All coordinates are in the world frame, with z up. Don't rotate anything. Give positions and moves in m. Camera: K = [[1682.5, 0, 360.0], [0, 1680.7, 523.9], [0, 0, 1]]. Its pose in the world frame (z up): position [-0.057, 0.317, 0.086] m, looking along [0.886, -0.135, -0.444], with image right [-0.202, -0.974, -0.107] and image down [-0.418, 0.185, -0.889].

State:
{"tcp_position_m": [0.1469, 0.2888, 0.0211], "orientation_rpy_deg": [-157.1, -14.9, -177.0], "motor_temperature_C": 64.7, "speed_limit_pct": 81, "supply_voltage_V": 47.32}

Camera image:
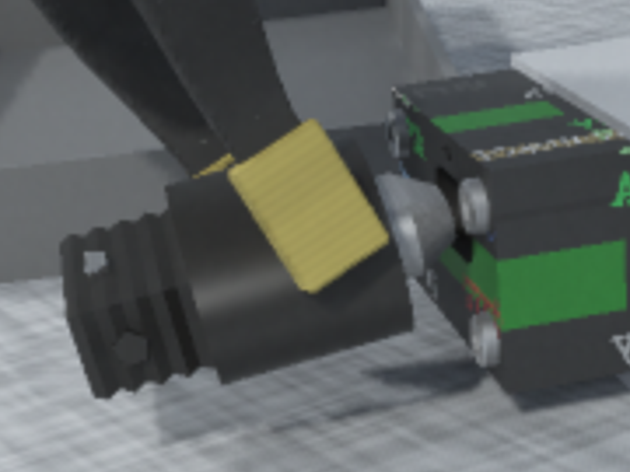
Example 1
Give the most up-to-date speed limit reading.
81%
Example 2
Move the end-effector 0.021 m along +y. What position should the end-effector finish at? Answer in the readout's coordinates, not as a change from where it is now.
[0.1469, 0.3098, 0.0211]
